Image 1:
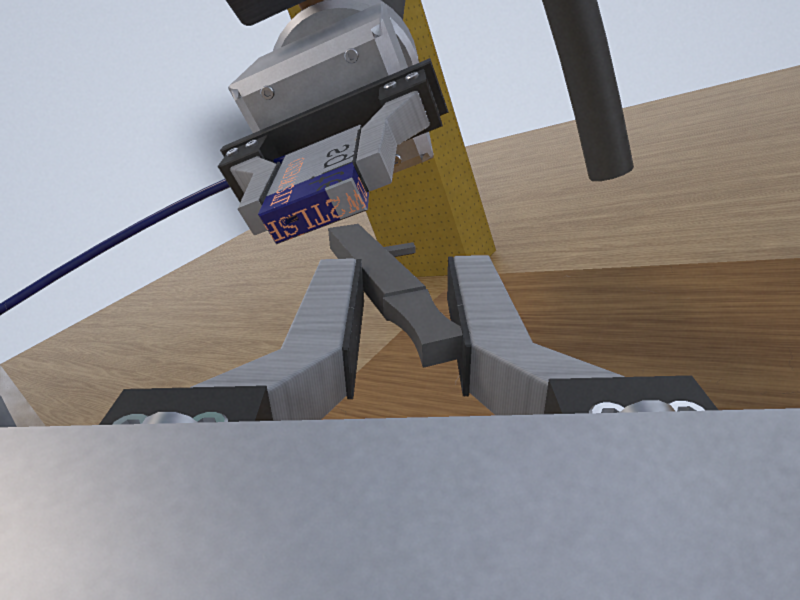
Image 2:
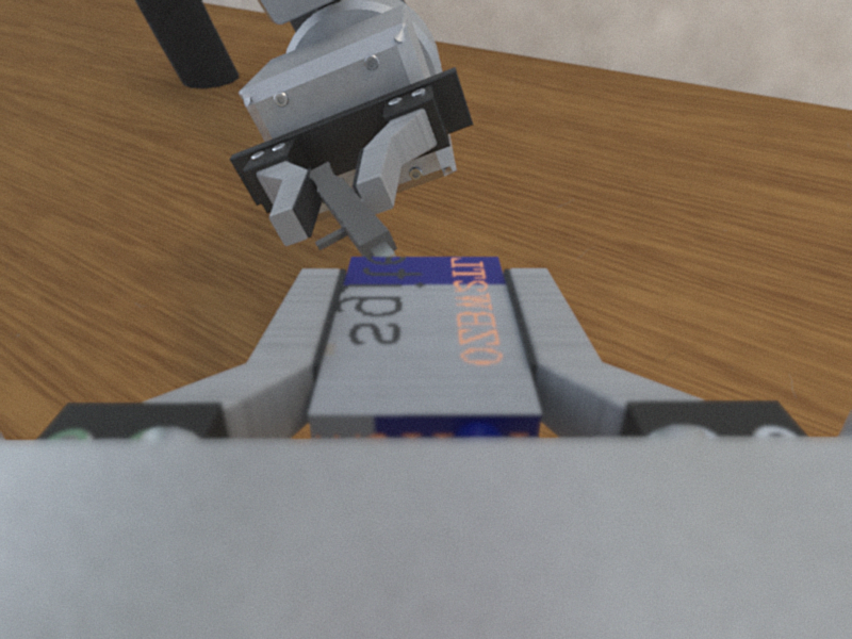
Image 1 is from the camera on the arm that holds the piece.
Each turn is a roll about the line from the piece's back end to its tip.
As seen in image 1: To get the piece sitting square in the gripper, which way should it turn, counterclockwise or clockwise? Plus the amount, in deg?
1 degree clockwise
